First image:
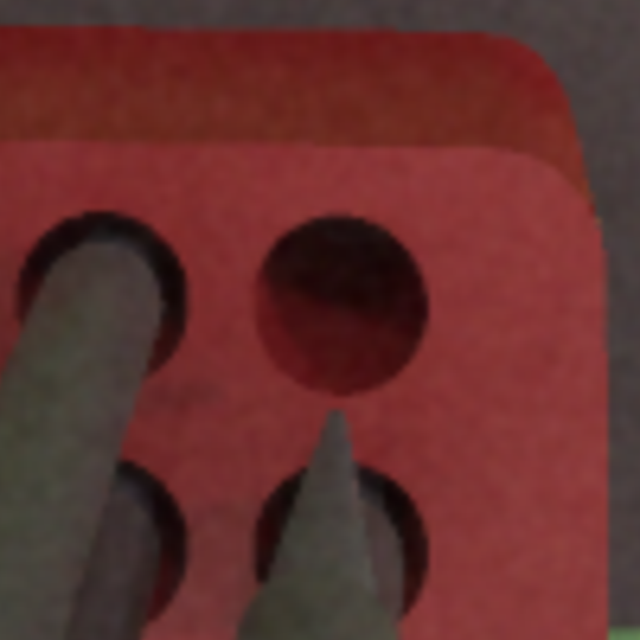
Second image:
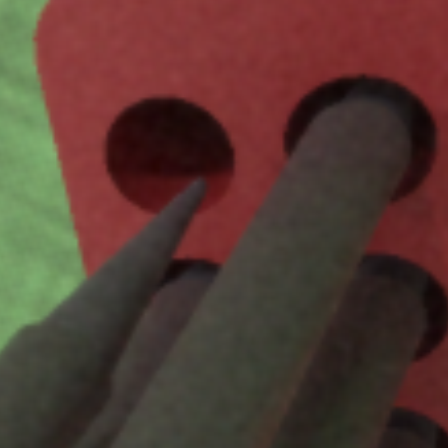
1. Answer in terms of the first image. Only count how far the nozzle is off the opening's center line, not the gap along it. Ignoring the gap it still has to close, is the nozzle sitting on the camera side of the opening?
No
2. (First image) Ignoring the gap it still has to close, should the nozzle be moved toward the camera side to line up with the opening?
Yes
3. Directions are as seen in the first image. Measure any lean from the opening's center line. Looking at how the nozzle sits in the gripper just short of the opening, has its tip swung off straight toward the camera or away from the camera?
Its tip has swung 2° away from the camera.
